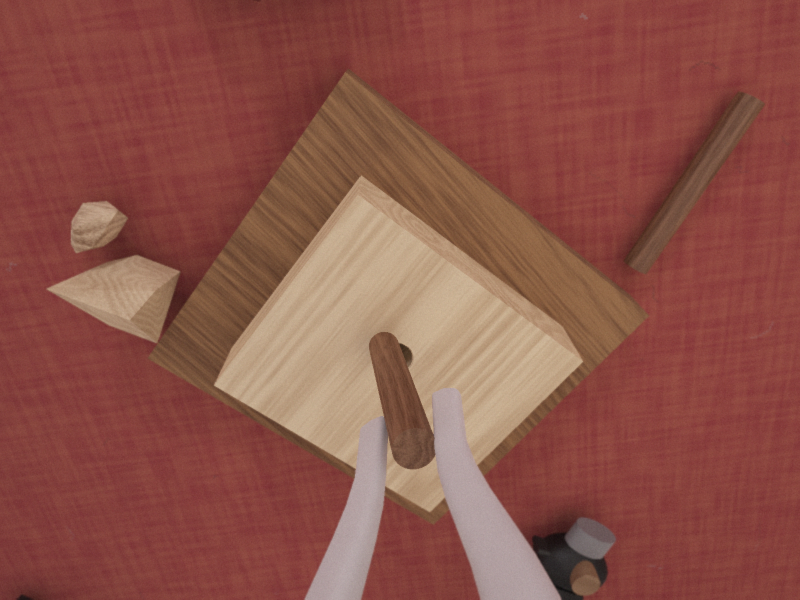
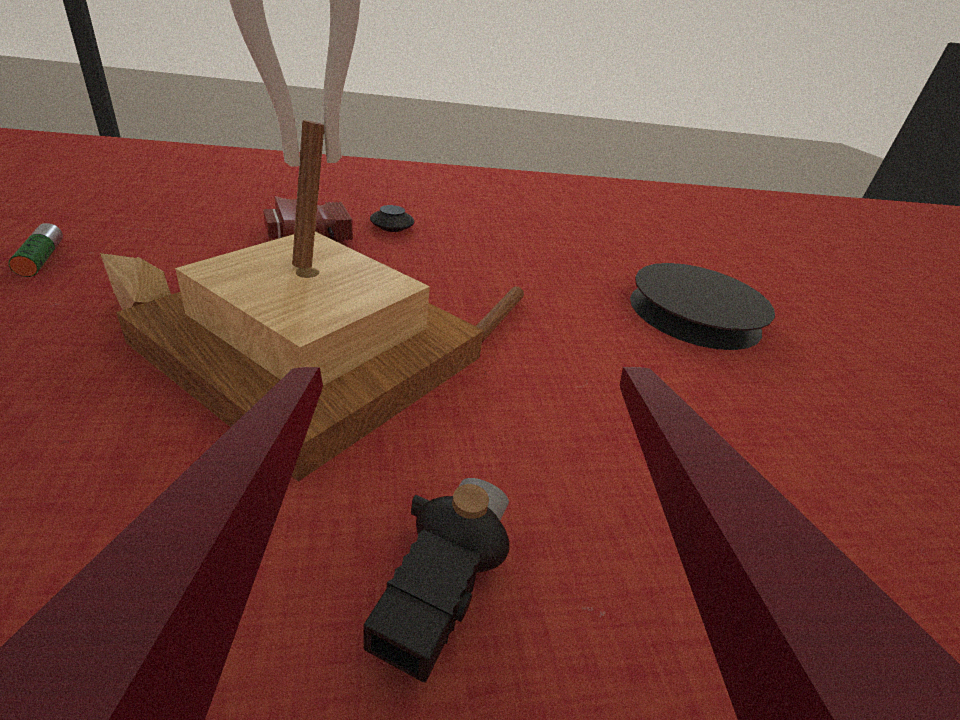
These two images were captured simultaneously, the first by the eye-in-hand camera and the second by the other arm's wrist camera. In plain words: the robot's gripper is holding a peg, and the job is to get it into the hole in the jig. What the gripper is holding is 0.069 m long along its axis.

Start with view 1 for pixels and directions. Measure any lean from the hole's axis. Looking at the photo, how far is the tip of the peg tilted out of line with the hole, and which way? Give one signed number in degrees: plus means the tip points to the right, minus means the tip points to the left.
-5.8°

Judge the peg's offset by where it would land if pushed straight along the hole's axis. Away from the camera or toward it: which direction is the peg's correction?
Away from the camera.

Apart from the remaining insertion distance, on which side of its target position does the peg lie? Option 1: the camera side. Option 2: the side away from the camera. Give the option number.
1

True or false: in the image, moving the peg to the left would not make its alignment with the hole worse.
False

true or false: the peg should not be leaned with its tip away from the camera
true
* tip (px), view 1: [383, 346]
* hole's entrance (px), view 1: [395, 358]
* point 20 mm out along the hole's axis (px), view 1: [396, 391]
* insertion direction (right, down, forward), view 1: [-0.02, -0.41, 0.91]
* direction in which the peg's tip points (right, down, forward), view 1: [-0.12, -0.25, 0.96]
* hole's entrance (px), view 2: [307, 272]
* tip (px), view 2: [302, 265]
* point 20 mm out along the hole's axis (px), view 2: [304, 235]
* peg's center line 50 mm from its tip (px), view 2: [310, 165]
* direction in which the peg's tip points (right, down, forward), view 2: [-0.21, 0.88, 0.42]
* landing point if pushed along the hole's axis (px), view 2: [302, 267]
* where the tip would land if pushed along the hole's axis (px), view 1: [383, 344]
